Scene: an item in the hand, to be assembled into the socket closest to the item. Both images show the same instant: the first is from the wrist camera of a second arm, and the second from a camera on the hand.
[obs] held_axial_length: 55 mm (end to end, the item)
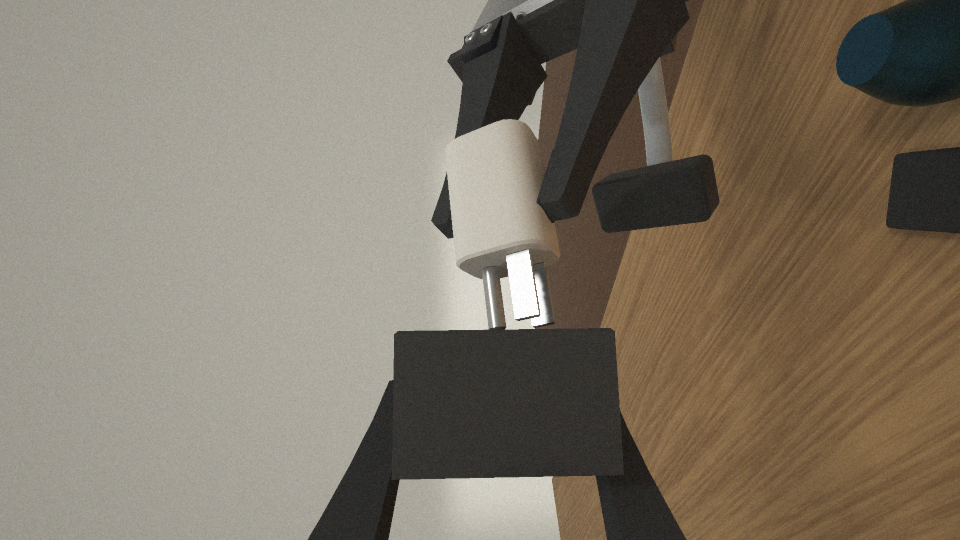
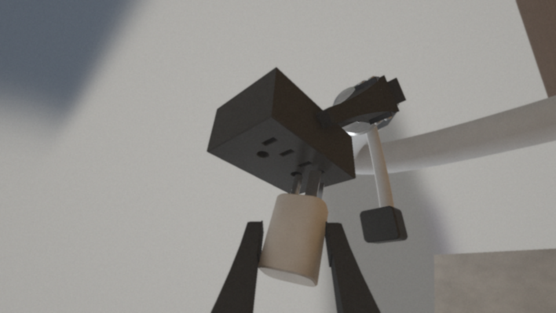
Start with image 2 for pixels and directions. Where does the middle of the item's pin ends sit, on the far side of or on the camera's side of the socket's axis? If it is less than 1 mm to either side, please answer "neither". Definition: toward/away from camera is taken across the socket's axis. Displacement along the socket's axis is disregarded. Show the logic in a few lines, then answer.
Image 2: tip at [308, 176], socket at [304, 171]
Image 1: tip at [518, 326], socket at [516, 332]
Let g be the gap along the axis, d the offset away from image 2's camera, and s the offset to the right in image 2
s ≈ 2.6 mm
In image 2 it looks 2.8 mm out along the axis: 0.88 g + 0.47 d = 2.8
In image 1 it looks 0.5 mm across the axis (right is positive): -0.53 d + 0.85 s = 0.5
Solving: g = 1.5 mm, d = 3.2 mm
Final answer: far side
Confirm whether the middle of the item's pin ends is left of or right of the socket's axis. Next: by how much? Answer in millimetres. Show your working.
Tip at [308, 176], socket at [304, 171]
Gap along the axis ≈ 1.4 mm
Pushed straight in, it lands at [308, 174]
Its miss has a component of 4.6 px right
Scale that way ≈ 1.74 px/mm
Offset = 4.6 / 1.74 = 2.6 mm
Final answer: 2.6 mm right
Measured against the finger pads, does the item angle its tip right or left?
right
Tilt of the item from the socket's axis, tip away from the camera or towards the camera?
away
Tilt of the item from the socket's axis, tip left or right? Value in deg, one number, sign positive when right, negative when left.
10
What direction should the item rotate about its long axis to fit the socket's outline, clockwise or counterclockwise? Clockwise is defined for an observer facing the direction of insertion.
counterclockwise
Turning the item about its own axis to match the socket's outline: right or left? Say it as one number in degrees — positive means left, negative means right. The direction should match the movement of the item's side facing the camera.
26
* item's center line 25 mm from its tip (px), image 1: [505, 239]
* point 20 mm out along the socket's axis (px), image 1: [514, 259]
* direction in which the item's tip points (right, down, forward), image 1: [0.11, 0.94, -0.33]
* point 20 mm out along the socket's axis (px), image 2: [303, 204]
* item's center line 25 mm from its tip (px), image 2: [300, 216]
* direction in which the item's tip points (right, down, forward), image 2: [0.25, -0.80, 0.55]
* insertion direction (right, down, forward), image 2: [0.07, -0.86, 0.51]
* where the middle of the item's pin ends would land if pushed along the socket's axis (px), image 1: [518, 331]
